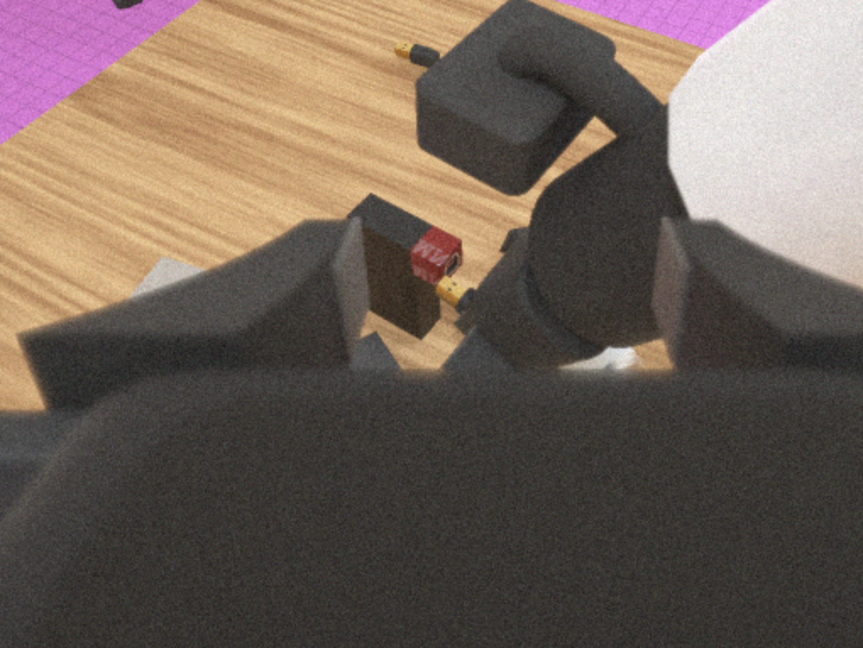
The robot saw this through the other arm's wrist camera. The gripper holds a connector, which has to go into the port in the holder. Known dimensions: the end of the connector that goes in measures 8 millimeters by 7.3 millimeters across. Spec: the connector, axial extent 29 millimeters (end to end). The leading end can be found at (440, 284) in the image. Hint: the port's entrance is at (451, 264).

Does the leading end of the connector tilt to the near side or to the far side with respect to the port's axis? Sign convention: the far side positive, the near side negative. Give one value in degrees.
-6
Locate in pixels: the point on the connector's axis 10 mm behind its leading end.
(459, 296)
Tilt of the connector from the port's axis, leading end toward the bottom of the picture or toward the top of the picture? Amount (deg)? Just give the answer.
Up, 5°
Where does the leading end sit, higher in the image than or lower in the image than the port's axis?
Lower
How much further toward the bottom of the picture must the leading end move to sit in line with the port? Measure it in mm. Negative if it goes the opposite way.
-9.5
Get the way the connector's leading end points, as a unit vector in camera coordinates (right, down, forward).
[-0.82, -0.54, 0.19]
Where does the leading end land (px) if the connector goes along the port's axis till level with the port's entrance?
(437, 282)
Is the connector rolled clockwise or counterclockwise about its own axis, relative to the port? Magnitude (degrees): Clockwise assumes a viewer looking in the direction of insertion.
Unclear from this view: somewhere between 33° clockwise and 9° counterclockwise. I'd look again from closer, or from another side.
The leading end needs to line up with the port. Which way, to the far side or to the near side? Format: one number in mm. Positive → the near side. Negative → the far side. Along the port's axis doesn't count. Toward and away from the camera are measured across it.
-5.2
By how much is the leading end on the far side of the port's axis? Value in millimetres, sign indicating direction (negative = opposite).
-5.2
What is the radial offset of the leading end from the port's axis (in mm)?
10.9 mm
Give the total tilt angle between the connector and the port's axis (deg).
8°
